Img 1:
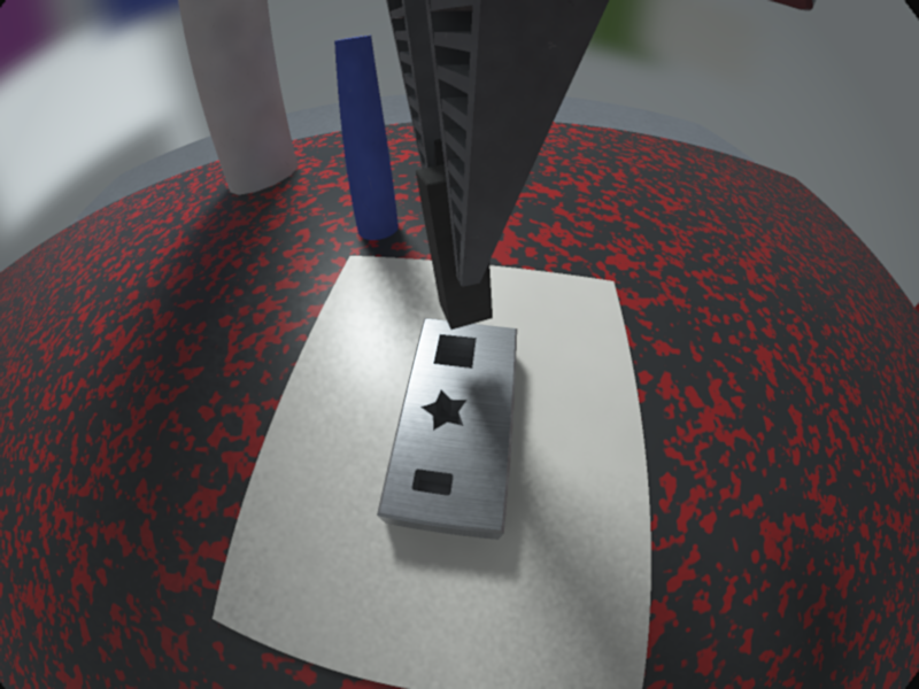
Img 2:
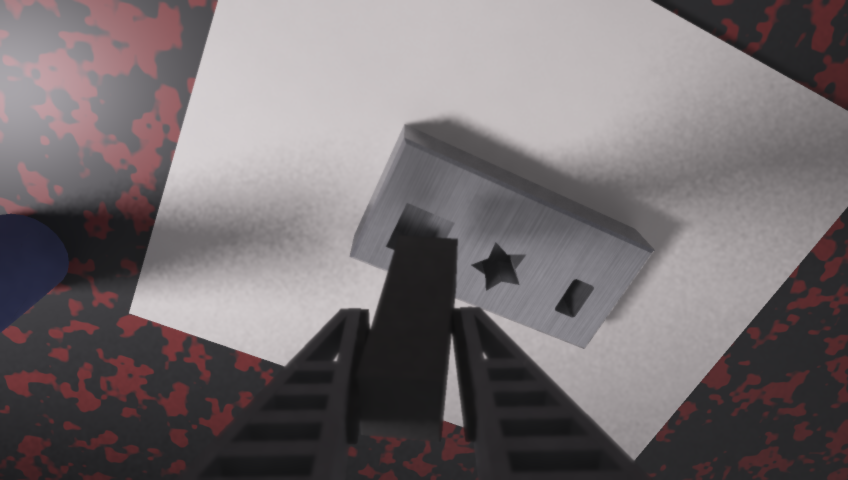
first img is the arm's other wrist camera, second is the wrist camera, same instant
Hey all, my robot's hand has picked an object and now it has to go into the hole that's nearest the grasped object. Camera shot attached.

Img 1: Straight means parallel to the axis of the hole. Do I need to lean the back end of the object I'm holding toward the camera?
Yes.
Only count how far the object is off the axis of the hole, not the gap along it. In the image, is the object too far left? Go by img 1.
No
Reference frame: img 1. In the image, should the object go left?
Yes
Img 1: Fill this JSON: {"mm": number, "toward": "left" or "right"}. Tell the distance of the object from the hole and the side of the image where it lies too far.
{"mm": 3, "toward": "right"}
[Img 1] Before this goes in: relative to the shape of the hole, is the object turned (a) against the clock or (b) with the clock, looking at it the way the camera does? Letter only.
a
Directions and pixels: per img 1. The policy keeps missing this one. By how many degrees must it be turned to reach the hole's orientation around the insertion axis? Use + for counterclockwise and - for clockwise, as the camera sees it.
-25°
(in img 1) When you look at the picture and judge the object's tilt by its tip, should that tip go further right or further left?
The tip should go further left.
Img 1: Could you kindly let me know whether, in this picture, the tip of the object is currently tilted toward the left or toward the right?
The tip is tilted toward the right.
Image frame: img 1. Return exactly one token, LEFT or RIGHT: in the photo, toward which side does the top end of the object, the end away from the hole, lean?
LEFT
